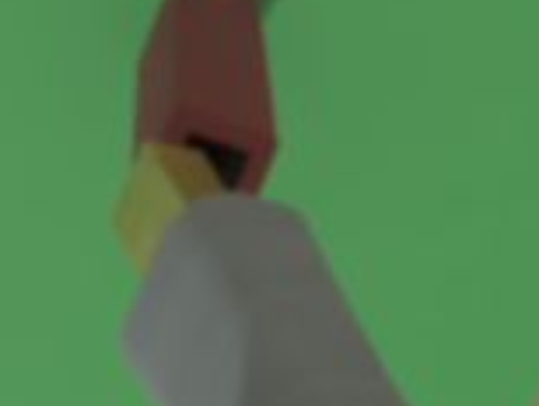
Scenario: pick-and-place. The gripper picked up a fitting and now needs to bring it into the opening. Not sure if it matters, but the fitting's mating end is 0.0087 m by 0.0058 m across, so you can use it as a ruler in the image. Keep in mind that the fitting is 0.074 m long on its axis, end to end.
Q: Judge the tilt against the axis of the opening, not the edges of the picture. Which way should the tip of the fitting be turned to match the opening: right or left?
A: Right

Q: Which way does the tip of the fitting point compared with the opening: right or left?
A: Left

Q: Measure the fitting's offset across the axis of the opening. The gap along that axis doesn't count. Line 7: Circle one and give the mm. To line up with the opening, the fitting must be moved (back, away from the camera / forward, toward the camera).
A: Back, away from the camera, 1.2 mm

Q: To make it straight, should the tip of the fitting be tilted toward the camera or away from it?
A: The tip should be tilted 9.1° away from the camera.

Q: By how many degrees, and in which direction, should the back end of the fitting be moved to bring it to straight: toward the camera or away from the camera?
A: 9.1°, toward the camera

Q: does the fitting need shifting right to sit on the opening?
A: yes

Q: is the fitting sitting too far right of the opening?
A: no
